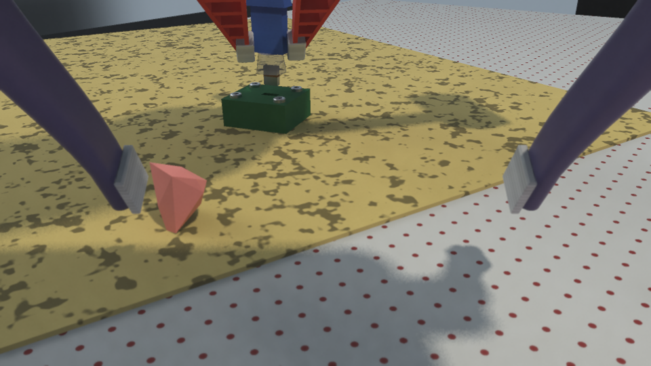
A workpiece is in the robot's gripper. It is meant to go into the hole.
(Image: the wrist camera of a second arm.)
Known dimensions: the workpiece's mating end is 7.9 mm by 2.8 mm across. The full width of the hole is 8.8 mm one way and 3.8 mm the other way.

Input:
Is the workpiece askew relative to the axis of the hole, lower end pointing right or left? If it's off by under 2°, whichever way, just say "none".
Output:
none
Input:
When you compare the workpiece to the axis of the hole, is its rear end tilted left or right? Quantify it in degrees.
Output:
right, 1°
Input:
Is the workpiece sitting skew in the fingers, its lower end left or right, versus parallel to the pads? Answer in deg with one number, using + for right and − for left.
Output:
-1
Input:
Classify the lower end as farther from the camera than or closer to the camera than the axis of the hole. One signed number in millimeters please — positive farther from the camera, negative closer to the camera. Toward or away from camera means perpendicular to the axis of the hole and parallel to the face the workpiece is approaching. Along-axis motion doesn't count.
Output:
+4.5
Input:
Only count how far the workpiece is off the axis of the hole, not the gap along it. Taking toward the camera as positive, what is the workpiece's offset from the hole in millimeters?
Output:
-4.5 mm
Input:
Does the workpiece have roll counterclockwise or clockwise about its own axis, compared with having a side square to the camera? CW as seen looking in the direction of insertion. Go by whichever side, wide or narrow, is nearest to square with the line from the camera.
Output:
clockwise
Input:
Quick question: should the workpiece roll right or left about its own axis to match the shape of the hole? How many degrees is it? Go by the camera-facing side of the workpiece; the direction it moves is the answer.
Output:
Unclear from this view: somewhere between 13° left and 18° right. I'd look again from closer, or from another side.
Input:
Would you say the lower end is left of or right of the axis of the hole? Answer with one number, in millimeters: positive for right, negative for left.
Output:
+1.1
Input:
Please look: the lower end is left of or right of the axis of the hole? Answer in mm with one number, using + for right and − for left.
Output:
+1.1
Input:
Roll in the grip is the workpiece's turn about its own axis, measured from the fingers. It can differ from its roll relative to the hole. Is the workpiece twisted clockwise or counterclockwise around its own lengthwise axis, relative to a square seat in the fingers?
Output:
clockwise
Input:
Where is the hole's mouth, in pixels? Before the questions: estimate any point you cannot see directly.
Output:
[270, 94]
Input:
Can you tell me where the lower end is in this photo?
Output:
[271, 84]
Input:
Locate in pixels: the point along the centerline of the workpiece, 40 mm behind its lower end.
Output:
[268, 5]
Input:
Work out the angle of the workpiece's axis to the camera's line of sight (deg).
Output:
74°
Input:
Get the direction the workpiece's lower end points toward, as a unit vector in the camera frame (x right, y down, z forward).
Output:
[0.00, 0.89, 0.45]
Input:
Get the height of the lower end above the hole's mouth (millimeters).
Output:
4.0 mm
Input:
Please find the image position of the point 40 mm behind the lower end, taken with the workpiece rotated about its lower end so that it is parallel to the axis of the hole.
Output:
[267, 5]
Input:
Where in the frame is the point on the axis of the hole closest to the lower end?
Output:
[269, 87]
